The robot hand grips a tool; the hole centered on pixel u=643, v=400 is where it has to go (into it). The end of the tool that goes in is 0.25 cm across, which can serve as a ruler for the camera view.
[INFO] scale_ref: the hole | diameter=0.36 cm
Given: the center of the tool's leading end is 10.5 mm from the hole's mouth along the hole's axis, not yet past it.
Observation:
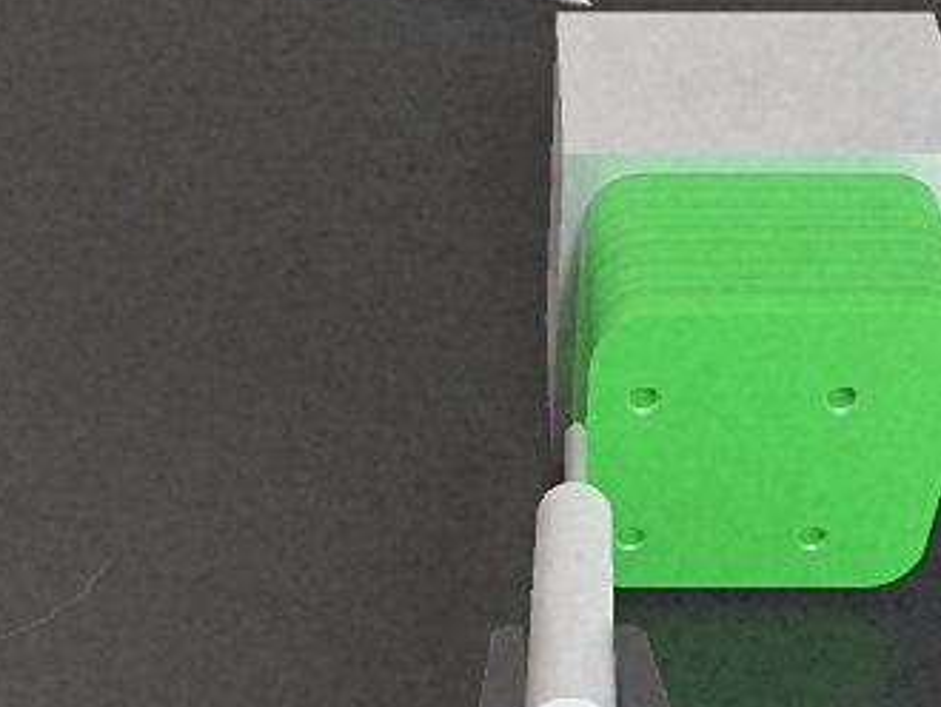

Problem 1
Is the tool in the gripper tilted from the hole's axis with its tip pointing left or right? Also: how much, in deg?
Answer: right, 0.9 degrees
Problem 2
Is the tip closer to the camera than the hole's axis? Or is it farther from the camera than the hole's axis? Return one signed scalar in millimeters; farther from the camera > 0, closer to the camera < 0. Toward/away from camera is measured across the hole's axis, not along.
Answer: -6.5
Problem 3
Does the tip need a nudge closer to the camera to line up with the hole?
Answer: no
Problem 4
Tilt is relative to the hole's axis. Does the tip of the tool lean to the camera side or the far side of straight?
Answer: It leans to the far side, by 20.6°.
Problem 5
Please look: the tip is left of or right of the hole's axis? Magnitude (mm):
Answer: left, 9.0 mm
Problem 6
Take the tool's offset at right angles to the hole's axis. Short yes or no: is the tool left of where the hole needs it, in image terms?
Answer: Yes
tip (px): [576, 422]
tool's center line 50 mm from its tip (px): [572, 603]
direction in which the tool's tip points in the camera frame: [0.05, -0.52, 0.85]
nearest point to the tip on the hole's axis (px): [648, 454]
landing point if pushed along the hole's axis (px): [573, 369]
